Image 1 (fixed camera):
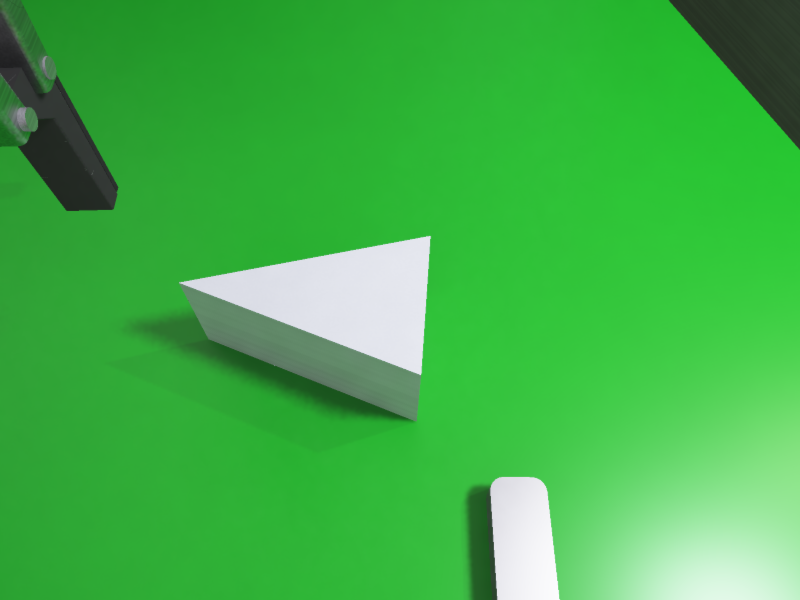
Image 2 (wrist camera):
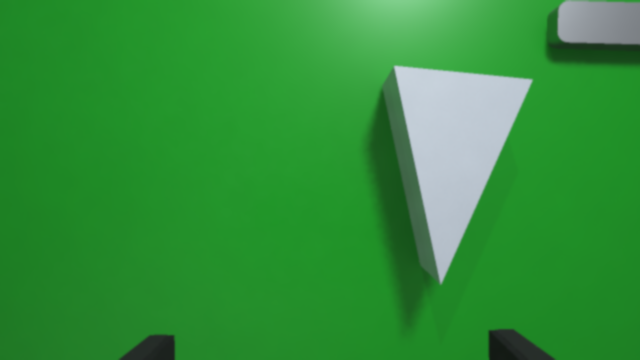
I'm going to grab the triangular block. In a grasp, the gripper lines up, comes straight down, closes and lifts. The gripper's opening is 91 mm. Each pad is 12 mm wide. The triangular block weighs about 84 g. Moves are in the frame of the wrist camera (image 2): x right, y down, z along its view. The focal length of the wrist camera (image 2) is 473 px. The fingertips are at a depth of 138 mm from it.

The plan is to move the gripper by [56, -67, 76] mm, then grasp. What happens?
It's held firmly, and lifts cleanly.
